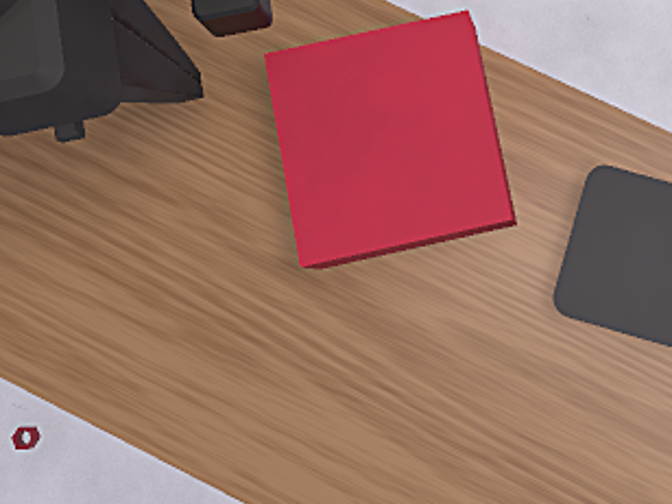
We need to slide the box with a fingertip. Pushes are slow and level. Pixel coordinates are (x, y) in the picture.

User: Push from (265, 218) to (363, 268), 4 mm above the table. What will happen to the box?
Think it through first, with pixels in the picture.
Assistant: In the picture, it goes mostly right.
The center of mass is at (393, 141). Projected to the push's height, it's at (397, 145).
The push's line passes below the center of mass.
Pushing right, below the center of mass, turns it counterclockwise.
Answer: It slides, and turns counterclockwise by about 25° (seen from above).
